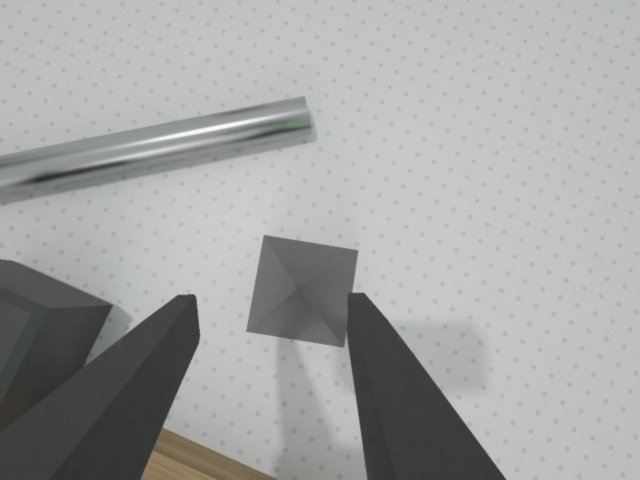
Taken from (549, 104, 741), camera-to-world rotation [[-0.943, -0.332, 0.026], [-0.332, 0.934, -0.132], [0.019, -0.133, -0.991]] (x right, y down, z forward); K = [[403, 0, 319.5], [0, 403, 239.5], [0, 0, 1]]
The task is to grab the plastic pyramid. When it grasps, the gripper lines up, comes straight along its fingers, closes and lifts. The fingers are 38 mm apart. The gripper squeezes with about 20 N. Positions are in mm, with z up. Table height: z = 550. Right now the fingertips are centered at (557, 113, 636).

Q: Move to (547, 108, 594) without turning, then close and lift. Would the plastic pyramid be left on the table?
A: No.

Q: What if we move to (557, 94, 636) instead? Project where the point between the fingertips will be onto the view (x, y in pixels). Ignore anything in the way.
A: (298, 245)

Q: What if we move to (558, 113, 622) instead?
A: (274, 311)

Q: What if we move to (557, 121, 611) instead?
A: (271, 336)
